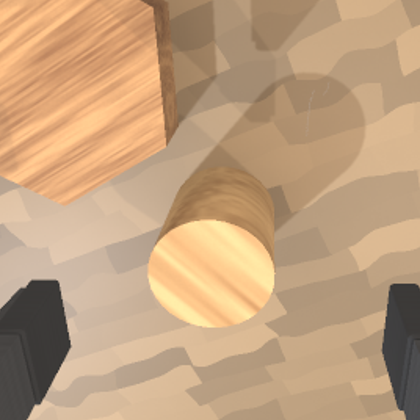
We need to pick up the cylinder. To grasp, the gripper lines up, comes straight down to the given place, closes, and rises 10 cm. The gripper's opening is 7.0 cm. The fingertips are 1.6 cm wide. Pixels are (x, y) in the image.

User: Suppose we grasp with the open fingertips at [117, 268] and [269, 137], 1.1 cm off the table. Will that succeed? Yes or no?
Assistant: Yes
